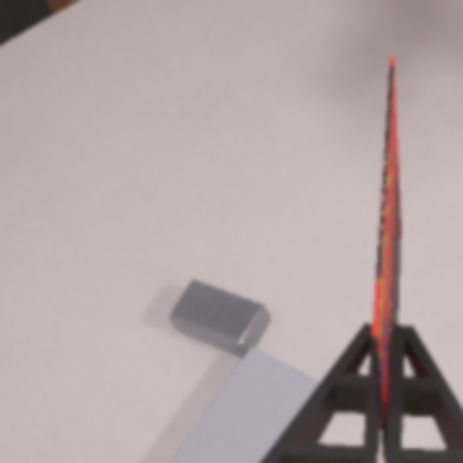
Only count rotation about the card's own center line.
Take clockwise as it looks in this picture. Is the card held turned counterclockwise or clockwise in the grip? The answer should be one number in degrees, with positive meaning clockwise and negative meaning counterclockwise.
-4
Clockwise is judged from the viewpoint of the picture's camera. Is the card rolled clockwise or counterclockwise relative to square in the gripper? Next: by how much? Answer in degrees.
counterclockwise, 4 degrees
